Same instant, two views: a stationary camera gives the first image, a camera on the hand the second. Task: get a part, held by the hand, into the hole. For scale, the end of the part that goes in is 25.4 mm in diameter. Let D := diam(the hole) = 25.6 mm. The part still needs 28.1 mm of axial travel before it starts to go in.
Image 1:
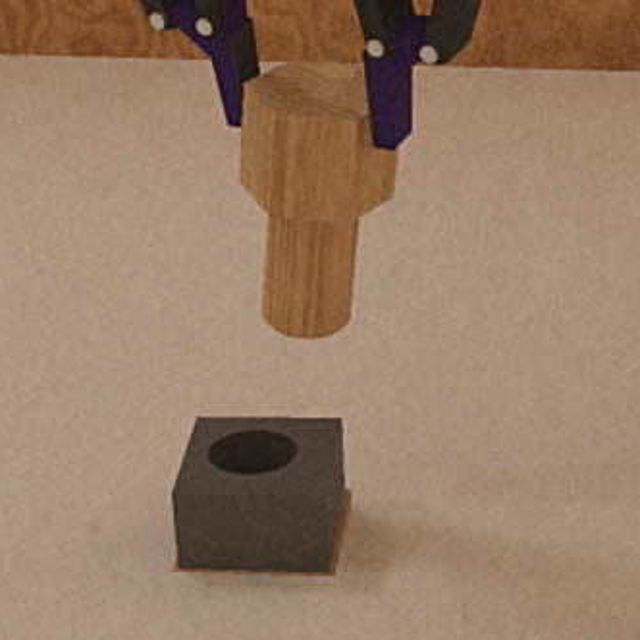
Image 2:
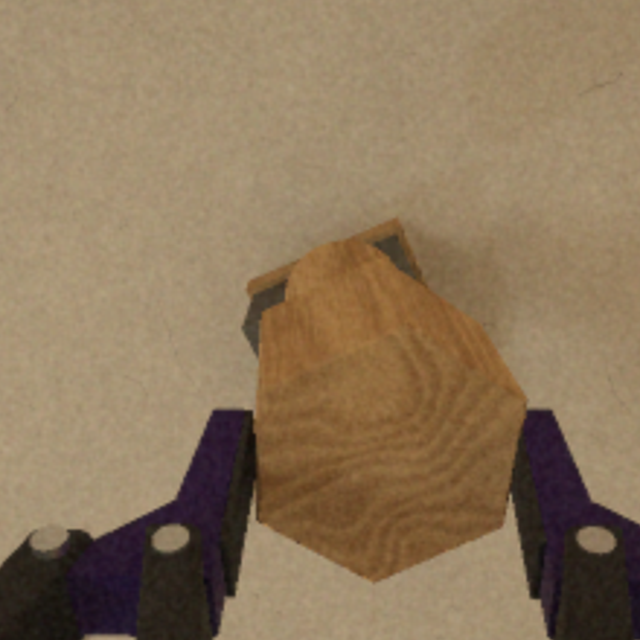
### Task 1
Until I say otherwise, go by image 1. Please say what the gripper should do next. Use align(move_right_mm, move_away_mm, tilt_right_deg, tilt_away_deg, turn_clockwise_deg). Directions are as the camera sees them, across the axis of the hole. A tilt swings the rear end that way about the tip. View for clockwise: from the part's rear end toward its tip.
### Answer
align(-17.1, -25.3, -6, 4, 0)
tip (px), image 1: (305, 319)
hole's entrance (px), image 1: (252, 452)
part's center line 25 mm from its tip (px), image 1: (311, 241)
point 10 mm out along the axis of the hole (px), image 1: (250, 420)
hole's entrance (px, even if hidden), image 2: (345, 369)
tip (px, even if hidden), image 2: (343, 295)
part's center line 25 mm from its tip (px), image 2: (356, 340)
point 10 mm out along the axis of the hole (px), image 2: (344, 386)
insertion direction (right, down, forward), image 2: [0.04, -0.41, 0.91]
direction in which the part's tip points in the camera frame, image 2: [-0.09, -0.40, 0.91]
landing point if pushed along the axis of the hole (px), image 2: (347, 254)
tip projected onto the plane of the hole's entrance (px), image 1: (309, 406)
